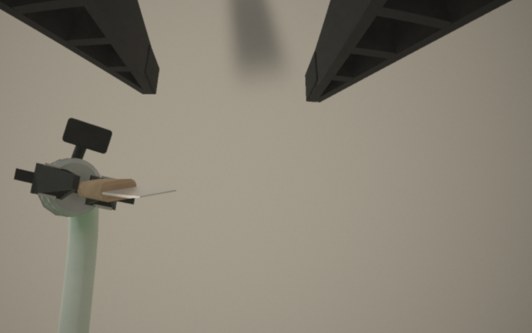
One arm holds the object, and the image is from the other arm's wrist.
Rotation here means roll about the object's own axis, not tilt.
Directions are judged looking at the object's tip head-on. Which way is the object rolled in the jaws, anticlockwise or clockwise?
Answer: Anticlockwise
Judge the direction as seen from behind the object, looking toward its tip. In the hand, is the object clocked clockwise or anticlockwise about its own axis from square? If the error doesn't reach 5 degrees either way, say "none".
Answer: Clockwise
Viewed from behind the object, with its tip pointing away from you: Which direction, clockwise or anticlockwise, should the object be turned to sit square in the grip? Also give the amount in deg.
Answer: Anticlockwise, 20 degrees
